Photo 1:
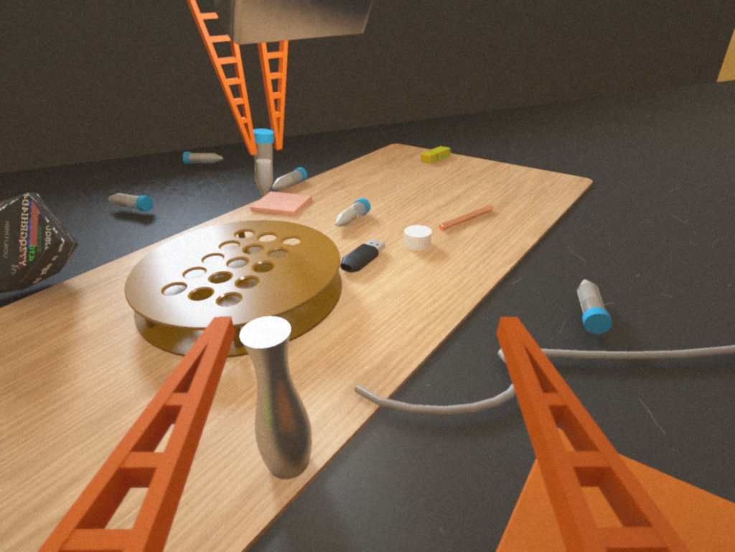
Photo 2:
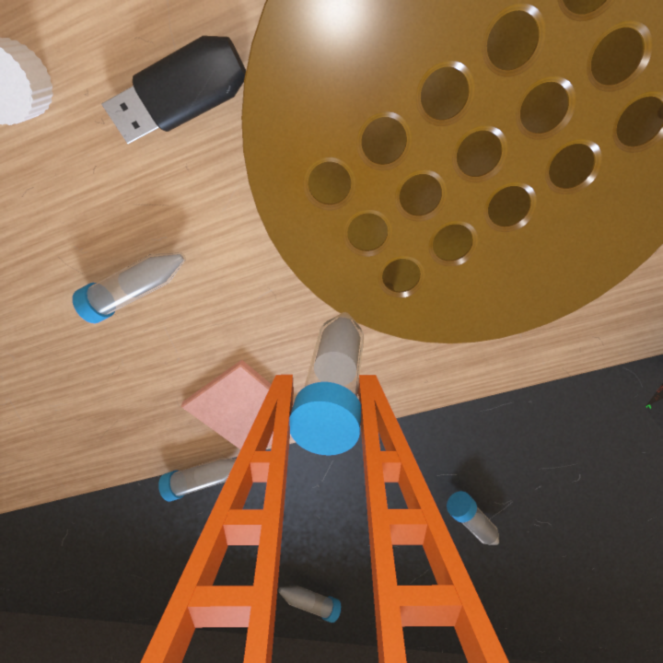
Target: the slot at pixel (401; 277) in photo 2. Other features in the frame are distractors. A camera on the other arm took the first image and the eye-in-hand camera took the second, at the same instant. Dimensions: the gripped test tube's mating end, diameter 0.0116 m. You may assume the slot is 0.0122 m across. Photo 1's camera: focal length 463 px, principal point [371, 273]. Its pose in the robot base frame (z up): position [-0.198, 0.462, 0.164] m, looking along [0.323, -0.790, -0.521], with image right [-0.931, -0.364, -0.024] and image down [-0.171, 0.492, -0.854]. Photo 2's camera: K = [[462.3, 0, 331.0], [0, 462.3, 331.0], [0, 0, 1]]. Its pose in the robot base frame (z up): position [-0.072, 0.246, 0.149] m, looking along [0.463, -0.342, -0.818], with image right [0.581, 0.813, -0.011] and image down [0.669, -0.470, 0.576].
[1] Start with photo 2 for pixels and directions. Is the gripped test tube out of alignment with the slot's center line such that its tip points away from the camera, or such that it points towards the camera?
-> Away
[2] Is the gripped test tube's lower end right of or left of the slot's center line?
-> Left
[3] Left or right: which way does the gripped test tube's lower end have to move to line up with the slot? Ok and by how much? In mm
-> Right, 18 mm
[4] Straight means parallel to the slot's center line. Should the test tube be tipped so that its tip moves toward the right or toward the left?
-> Its tip should move toward the left.
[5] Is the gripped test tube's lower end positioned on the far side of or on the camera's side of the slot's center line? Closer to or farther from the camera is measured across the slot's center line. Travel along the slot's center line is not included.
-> Camera's side
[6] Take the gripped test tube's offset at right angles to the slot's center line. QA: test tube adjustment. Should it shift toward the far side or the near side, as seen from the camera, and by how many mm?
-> Far side, 4 mm
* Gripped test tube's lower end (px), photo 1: [264, 195]
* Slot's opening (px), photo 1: [244, 233]
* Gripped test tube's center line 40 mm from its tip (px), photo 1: [263, 137]
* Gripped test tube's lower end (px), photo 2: [345, 316]
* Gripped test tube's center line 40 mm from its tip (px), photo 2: [326, 415]
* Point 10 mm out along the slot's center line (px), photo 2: [405, 293]
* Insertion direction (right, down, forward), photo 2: [0.01, -0.58, 0.82]
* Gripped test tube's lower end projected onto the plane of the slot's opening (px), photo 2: [344, 274]
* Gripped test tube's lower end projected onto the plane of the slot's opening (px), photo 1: [269, 227]
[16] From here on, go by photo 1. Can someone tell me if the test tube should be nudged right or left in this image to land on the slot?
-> It should be nudged left.
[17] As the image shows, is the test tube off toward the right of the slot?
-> Yes
